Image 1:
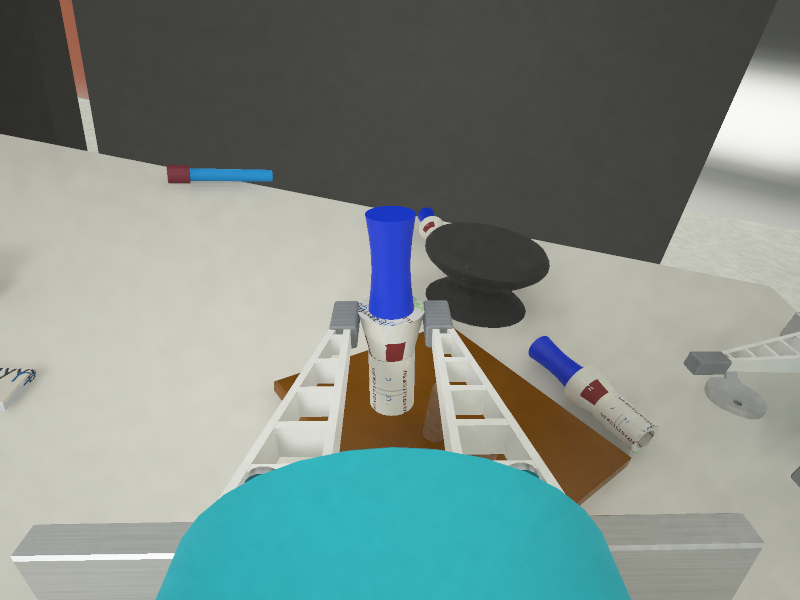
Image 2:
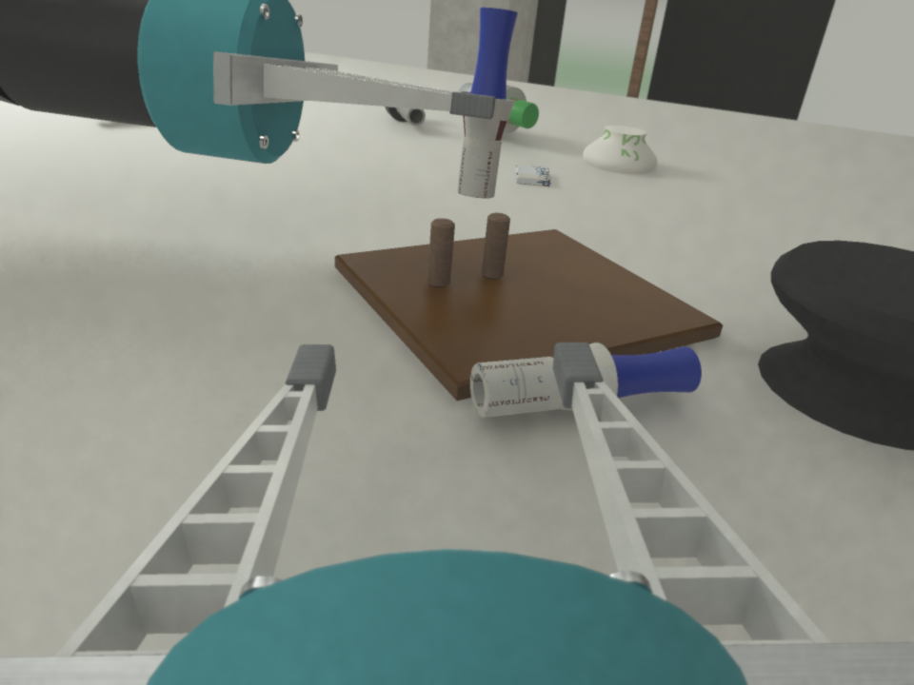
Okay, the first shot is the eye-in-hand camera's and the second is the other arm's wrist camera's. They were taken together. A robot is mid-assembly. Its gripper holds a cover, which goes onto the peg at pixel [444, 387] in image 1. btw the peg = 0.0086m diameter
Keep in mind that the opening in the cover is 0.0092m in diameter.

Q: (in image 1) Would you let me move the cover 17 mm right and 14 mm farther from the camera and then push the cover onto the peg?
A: Not yet. Swing the cover's top 7° right, pivoting on its lower end. Then make that move, and push it straight on.
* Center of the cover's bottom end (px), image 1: [392, 401]
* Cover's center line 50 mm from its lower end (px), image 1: [390, 265]
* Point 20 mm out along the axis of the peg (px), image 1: [454, 341]
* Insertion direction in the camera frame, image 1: [-0.13, 0.86, 0.49]
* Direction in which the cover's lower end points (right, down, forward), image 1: [0.00, 0.88, 0.48]
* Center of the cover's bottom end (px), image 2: [475, 194]
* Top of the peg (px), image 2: [499, 215]
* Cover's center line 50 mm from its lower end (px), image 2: [493, 56]
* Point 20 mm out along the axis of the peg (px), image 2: [505, 161]
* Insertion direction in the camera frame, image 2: [-0.08, 0.87, 0.49]
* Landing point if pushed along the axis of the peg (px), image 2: [475, 197]
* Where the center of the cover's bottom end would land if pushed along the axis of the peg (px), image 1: [391, 403]
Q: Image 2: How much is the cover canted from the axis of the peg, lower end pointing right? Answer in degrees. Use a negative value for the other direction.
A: -1
